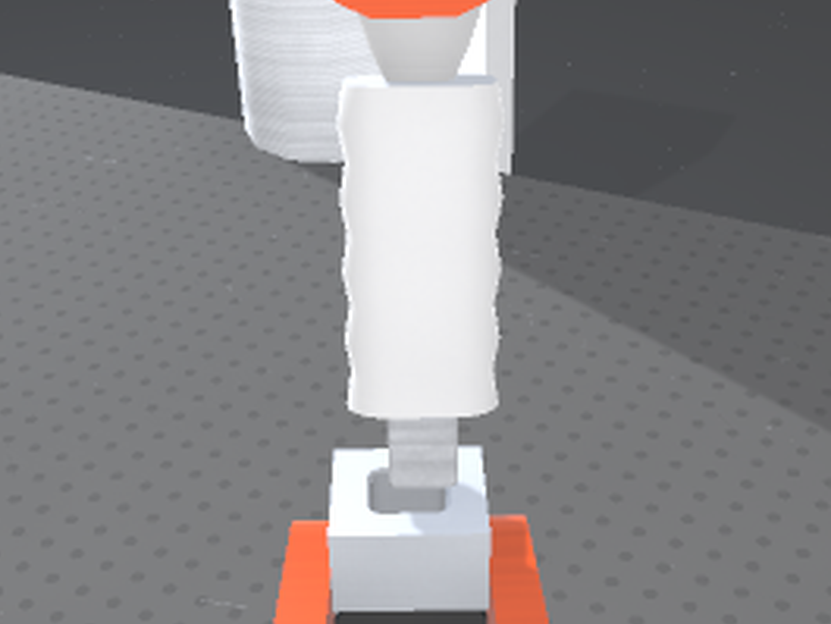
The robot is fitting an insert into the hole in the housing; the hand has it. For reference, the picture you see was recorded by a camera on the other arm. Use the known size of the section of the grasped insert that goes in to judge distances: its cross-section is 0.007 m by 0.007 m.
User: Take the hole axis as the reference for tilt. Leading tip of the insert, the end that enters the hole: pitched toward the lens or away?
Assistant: Toward the lens

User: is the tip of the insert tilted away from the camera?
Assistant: no

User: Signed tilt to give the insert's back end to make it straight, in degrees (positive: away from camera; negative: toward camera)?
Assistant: -10°

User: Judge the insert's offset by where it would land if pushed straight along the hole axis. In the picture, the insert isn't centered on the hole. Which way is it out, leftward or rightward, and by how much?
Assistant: Rightward, 1.5 mm

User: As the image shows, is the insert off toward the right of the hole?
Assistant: Yes

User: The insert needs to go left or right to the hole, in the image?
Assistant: Left
